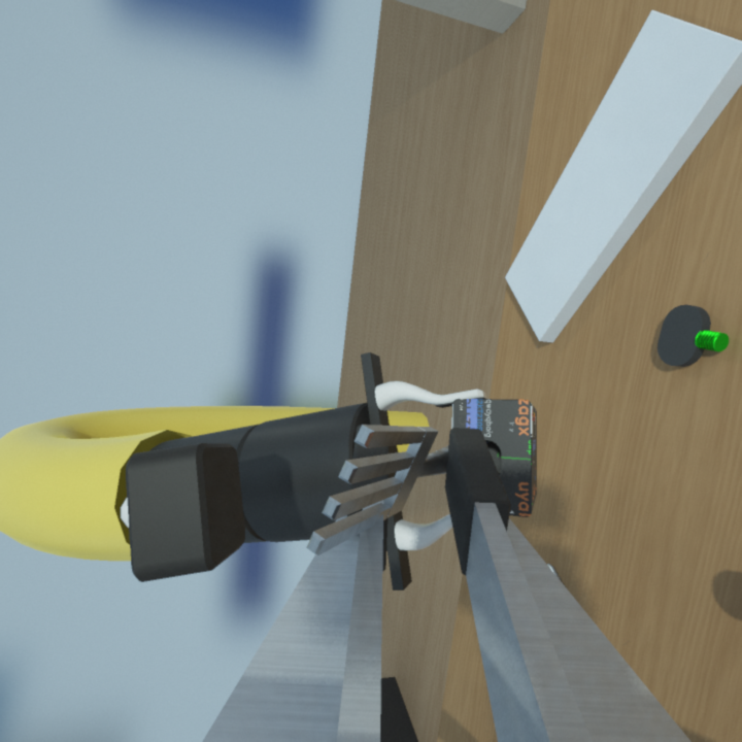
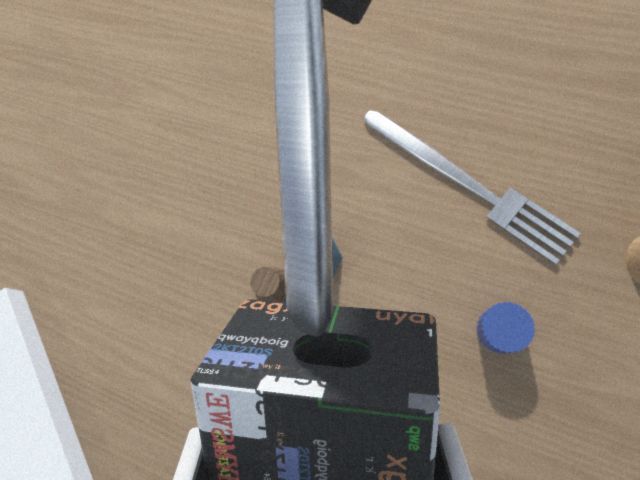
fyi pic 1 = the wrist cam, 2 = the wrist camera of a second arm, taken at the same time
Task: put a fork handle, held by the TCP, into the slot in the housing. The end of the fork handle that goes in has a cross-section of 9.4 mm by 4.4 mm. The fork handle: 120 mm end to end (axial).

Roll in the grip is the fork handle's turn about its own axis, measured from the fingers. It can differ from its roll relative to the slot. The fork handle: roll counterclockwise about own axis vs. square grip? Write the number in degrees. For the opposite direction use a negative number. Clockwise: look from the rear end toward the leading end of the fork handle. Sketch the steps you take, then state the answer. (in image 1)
Across its leading end, its midline runs from [472, 458] to [478, 444]
Square in the fingers, that would run from [475, 459] to [475, 444]
So it's rolled about 24° clockwise
Answer: -24

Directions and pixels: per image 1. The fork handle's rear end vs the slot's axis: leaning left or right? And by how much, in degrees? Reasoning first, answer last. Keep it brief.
Leading end at [475, 451]
50 mm back along its center line: [447, 459]
If it were straight, that would be at [446, 459]
The difference has a component of 1.8 px right
At about 3.55 px/mm, that's 1.8 / 3.55 = 0.5 mm
Its rear end leans asin(0.5 / 50) = 1° that way, so its leading end points left
Answer: right, 1°

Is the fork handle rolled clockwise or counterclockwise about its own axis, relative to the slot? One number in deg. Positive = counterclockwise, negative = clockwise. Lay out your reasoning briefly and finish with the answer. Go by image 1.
Across its leading end, its midline runs from [472, 458] to [478, 444]
Matched to the slot, that would run from [475, 459] to [475, 444]
So it's rolled about 24° clockwise
Answer: -24

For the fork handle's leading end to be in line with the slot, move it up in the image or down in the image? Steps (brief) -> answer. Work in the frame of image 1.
Leading end at [475, 451], slot at [487, 460]
Gap along the axis ≈ 6.4 mm
Pushed straight in, it lands at [477, 450]
Its miss has a component of 9.3 px up in the image
Scale that way ≈ 2.58 px/mm
Offset = 9.3 / 2.58 = 3.6 mm
Answer: down

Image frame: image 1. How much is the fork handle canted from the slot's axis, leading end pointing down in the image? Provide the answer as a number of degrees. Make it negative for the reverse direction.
0
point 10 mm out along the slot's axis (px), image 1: [483, 462]
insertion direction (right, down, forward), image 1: [0.38, 0.12, 0.92]
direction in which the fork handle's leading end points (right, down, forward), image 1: [0.37, 0.12, 0.92]
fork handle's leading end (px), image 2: [310, 329]
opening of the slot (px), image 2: [332, 348]
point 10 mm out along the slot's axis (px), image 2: [331, 304]
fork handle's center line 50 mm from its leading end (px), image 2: [298, 34]
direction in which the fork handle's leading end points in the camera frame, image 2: [0.02, 0.92, 0.38]
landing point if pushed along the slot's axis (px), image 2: [311, 358]
